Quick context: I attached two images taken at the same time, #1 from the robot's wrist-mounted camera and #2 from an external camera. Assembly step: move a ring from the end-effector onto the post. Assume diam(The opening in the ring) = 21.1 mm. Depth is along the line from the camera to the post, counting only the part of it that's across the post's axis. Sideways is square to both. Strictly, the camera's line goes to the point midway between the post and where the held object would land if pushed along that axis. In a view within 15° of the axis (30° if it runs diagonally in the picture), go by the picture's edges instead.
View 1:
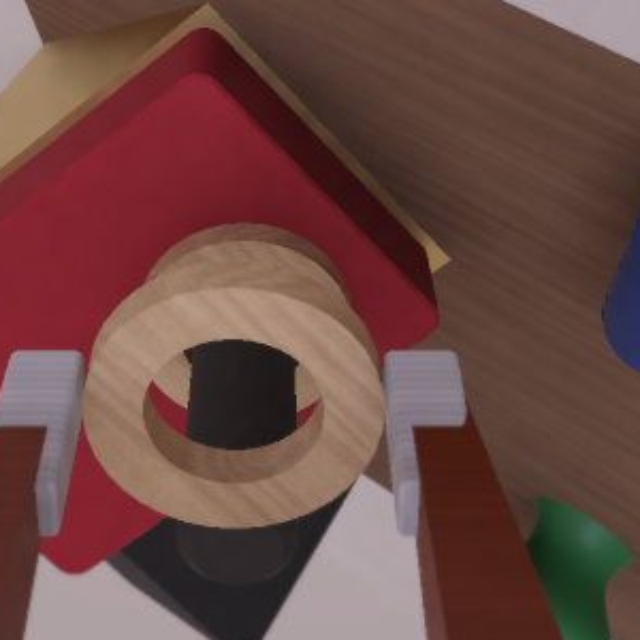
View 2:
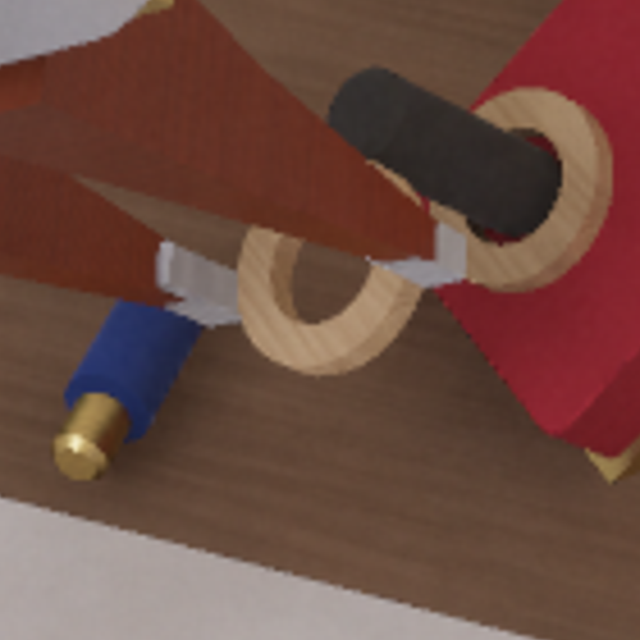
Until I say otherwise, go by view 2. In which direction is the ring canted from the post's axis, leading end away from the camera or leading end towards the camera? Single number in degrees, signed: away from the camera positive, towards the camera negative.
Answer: -0.6
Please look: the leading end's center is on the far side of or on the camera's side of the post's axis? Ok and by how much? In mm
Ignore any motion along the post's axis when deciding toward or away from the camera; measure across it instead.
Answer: camera's side, 13.2 mm
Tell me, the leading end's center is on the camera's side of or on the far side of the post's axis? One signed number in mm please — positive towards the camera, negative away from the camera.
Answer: +13.2
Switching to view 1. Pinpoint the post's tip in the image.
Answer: (237, 549)
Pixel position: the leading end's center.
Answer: (234, 381)
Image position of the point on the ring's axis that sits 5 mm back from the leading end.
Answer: (233, 411)
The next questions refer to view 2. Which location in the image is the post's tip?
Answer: (357, 110)
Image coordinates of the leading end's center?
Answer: (342, 270)
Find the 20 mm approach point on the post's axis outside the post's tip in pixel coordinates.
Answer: (280, 72)
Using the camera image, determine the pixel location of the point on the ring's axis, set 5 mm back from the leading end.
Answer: (323, 261)
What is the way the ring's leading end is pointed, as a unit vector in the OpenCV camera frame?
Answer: [0.65, 0.26, 0.72]
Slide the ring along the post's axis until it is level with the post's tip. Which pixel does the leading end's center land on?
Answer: (348, 273)
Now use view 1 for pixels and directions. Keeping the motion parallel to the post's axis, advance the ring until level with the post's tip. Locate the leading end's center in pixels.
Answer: (235, 371)
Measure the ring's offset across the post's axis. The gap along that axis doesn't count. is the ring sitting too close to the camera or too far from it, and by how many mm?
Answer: too close to the camera, 27.6 mm
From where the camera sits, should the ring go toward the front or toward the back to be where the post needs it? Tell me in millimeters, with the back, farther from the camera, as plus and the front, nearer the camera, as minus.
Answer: +27.6 mm
